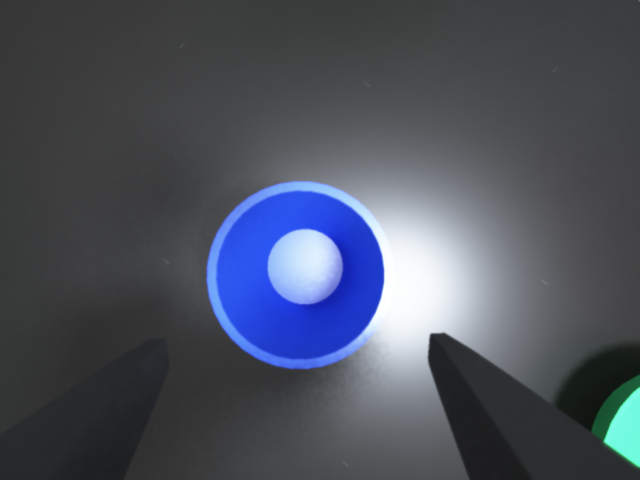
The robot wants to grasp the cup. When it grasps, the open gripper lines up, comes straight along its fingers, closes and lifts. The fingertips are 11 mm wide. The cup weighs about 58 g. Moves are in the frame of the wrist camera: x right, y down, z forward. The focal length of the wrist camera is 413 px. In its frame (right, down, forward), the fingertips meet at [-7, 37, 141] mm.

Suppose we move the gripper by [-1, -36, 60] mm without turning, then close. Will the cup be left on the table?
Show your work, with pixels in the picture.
Open fingertips: [212, 244] and [395, 241]
Their height above the table: 48 mm
Way in: clear.
The fingers overlap it by 43 mm from their tips.
Width at the pads: 72 mm
Once gripped, the pads press on it head-on.
Weight: about 58 g
Center of mass: [303, 269]
The pads can hold that.
Answer: No.

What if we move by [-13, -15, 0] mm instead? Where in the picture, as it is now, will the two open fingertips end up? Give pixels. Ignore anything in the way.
[129, 308] and [390, 303]

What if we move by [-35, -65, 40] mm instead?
[121, 178] and [324, 175]

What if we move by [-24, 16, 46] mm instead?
[152, 360] and [349, 355]

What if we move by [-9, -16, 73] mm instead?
[202, 281] and [374, 278]
